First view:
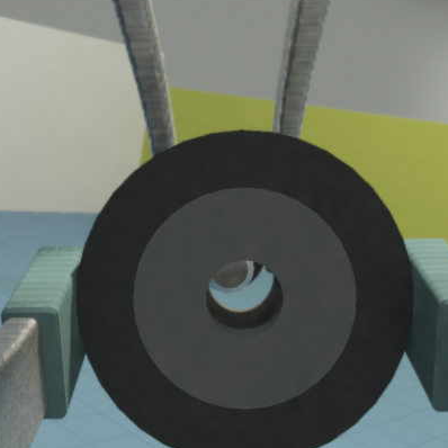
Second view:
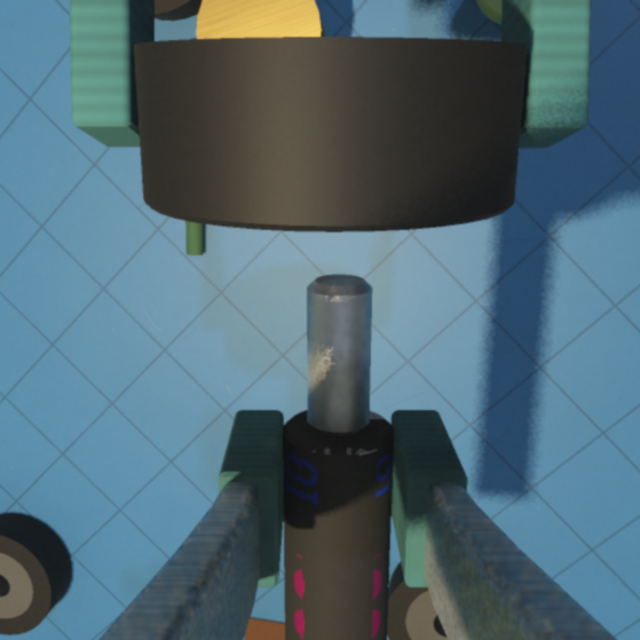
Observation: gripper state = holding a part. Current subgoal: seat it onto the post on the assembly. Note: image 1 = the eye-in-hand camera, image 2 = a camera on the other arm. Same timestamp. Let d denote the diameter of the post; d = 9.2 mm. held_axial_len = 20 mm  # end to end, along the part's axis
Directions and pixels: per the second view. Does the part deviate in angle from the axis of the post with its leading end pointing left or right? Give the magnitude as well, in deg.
0°
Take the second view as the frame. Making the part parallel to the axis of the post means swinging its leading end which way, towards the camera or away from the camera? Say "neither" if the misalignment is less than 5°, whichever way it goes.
neither
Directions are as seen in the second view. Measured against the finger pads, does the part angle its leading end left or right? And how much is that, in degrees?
0°
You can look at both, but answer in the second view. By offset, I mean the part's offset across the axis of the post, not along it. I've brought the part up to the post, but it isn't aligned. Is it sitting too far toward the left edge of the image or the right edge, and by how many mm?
The left edge, 1.7 mm
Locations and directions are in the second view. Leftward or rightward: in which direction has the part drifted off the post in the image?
Leftward
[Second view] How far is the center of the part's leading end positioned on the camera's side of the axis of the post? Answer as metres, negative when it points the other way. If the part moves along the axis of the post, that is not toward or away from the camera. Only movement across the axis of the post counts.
+0.0005
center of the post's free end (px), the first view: (229, 269)
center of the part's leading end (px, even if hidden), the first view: (240, 276)
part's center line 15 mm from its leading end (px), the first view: (243, 293)
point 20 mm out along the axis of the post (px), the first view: (231, 288)
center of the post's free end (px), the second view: (339, 280)
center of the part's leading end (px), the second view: (328, 200)
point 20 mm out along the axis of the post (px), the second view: (341, 133)
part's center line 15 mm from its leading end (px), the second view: (329, 84)
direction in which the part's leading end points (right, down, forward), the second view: [0.00, 0.95, 0.30]
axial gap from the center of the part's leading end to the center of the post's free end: 0.0112 m
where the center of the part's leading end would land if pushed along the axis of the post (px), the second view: (327, 280)
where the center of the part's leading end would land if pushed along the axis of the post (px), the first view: (238, 267)
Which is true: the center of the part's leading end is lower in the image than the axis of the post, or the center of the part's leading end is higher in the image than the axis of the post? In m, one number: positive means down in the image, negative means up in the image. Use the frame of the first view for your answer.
-0.0005
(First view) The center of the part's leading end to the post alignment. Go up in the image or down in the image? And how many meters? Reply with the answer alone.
down, 0.0005 m
